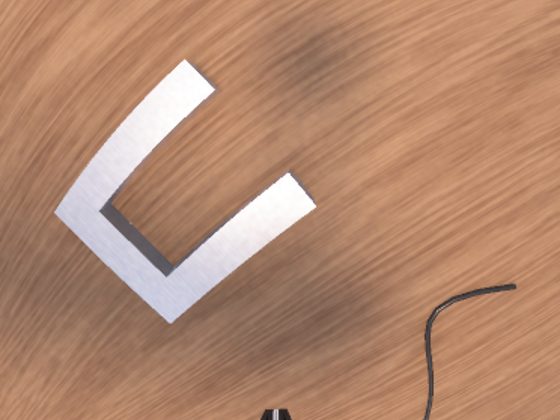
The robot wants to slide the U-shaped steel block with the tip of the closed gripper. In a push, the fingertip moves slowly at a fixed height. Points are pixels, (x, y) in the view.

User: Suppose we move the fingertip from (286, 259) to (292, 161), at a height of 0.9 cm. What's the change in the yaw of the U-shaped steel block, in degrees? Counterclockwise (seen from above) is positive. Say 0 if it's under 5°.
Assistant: 20

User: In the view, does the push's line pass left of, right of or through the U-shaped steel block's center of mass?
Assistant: Right of it

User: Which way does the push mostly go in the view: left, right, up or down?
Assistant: up
